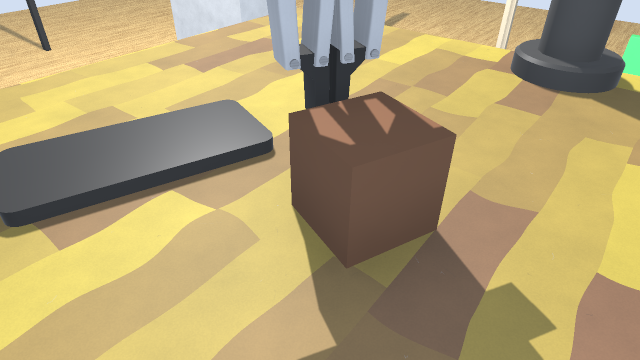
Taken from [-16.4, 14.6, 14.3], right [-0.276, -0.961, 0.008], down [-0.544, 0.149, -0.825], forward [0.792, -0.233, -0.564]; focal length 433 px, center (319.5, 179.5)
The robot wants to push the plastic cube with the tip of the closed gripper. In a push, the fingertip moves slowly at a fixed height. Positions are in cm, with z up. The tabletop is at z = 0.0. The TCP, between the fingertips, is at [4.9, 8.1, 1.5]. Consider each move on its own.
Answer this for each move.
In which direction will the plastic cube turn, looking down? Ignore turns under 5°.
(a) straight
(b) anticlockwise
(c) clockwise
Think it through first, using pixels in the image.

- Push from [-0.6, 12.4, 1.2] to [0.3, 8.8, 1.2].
Center of mass: [365, 173]
Path: [270, 220] to [336, 198]
Looking along the push, its line passes 0.7 cm left of the center of mass.
Pushing on the left turns it clockwise.
Answer: c

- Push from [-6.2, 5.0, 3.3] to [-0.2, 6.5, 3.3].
Center of mass: [365, 173]
Path: [486, 235] to [387, 160]
Looking along the push, its line passes 1.0 cm right of the center of mass.
Pushing on the right turns it counterclockwise.
Answer: b
